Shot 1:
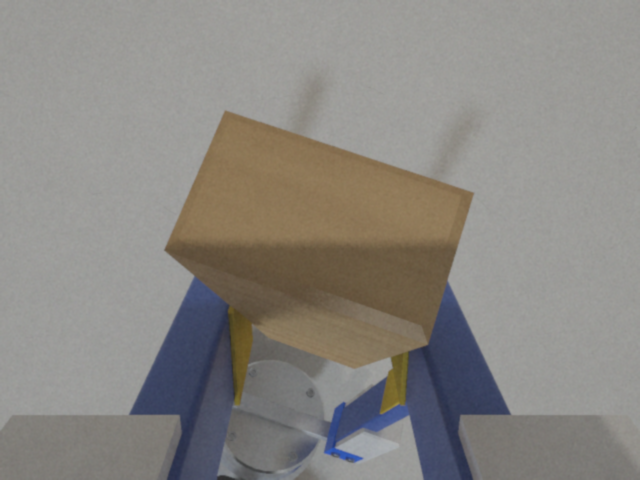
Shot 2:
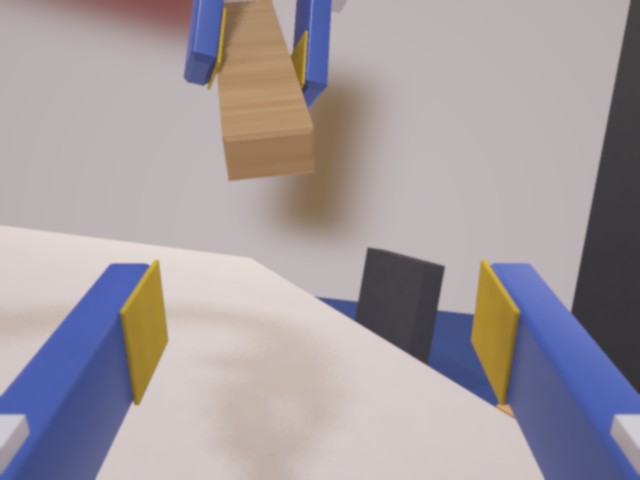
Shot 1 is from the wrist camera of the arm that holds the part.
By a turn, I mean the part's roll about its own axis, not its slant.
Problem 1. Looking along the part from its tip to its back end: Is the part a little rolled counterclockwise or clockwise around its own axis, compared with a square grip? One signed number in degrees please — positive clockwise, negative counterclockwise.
-19.6

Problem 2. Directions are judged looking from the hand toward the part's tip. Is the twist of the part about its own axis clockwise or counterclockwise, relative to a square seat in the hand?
clockwise

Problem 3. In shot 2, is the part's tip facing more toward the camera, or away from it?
toward
